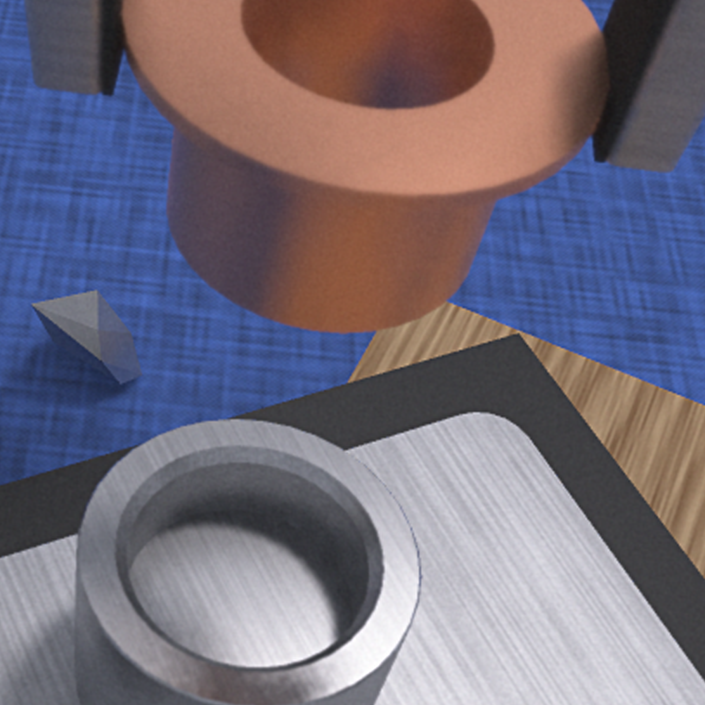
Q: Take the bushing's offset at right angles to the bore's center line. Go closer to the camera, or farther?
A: Closer.

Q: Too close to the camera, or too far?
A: Too far.
